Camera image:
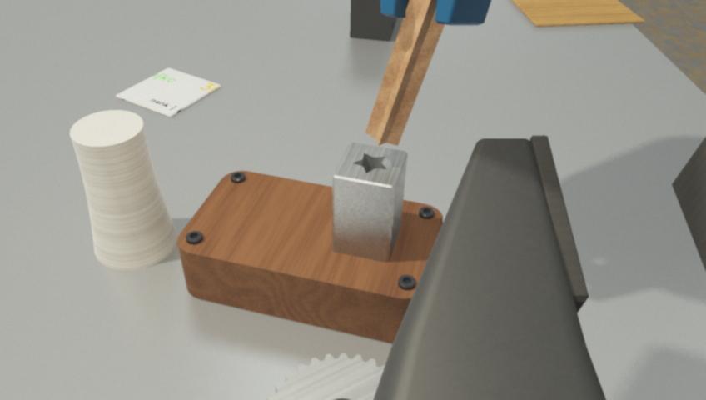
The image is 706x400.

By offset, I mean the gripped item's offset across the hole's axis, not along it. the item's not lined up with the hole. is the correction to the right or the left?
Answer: to the left

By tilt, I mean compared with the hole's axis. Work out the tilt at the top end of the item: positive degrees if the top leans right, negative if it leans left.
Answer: +13°

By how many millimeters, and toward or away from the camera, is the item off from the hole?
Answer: 2.7 mm away from the camera.

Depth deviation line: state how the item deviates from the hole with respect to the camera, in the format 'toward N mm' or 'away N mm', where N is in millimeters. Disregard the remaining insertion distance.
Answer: away 2.7 mm

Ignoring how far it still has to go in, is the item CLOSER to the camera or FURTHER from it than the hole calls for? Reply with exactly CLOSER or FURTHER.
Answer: FURTHER

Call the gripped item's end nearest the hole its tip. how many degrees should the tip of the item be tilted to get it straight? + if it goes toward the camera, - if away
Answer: +3°
